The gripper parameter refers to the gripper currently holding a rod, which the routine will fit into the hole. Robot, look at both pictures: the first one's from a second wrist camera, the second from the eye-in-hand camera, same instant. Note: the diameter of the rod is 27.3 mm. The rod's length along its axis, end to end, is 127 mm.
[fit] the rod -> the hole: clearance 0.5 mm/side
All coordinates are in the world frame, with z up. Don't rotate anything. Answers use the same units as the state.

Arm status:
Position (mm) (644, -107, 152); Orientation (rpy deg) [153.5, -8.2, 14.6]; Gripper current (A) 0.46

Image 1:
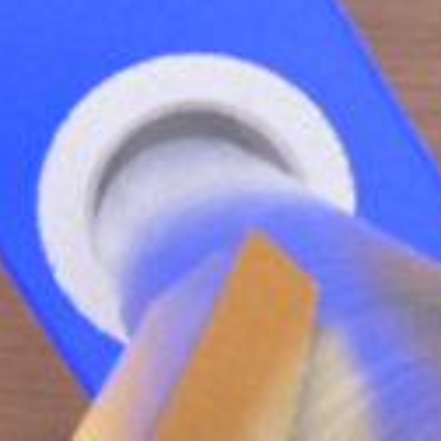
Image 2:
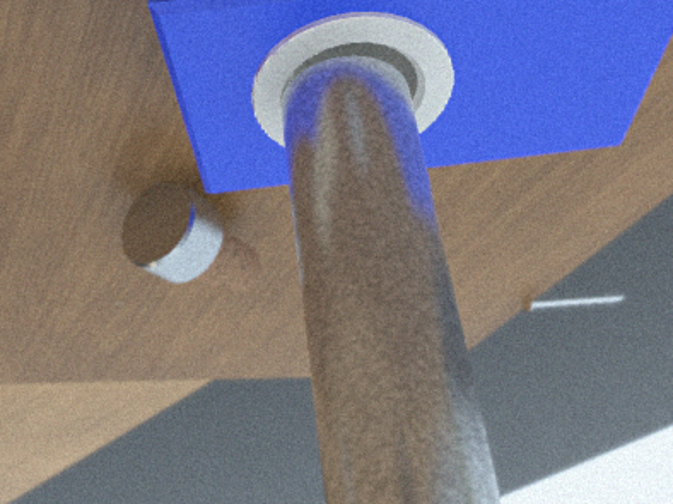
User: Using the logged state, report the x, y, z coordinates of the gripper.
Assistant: (644, -107, 152)

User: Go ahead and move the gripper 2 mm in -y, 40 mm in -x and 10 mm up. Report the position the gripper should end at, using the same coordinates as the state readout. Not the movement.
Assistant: (604, -109, 162)
